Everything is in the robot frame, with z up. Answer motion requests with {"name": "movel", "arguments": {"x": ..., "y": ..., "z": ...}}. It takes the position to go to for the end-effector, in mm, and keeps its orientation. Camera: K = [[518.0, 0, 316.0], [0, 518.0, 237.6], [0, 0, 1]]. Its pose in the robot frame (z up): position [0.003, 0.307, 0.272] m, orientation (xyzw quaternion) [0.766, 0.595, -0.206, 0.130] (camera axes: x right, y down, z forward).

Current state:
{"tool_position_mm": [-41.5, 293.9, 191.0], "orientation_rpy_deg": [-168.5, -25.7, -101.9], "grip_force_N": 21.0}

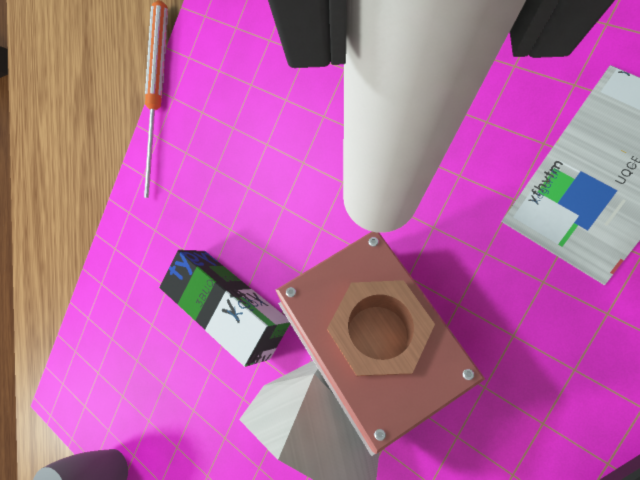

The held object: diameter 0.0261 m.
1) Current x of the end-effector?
-41.5 mm
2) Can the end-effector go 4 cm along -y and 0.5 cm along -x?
{"name": "movel", "arguments": {"x": -46.5, "y": 253.9, "z": 191.0}}
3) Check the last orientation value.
[-168.5, -25.7, -101.9]
